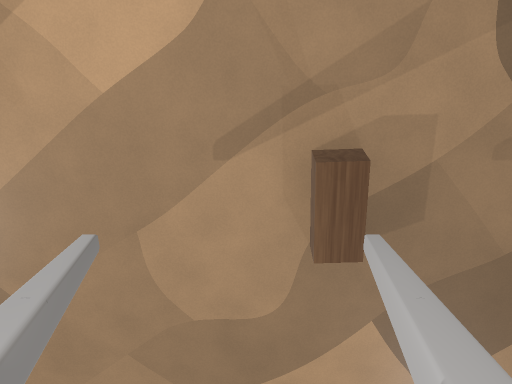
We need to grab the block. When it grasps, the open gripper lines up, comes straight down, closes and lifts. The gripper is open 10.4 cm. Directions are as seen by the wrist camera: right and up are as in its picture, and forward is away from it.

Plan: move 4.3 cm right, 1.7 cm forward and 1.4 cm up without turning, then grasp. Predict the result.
It's held firmly, and lifts cleanly.
